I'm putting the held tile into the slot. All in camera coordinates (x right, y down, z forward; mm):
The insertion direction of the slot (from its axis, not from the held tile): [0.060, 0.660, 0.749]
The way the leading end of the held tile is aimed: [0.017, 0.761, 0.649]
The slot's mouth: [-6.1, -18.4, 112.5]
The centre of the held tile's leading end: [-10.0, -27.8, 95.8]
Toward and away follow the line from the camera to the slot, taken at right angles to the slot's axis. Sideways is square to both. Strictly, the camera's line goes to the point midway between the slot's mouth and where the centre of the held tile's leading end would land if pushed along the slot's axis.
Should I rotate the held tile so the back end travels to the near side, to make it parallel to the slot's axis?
yes
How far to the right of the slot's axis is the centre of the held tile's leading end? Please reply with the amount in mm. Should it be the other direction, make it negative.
-3
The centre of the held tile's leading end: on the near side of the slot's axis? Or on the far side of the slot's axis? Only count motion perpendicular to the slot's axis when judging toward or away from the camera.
near side
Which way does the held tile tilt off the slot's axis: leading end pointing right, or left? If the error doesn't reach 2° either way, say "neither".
left
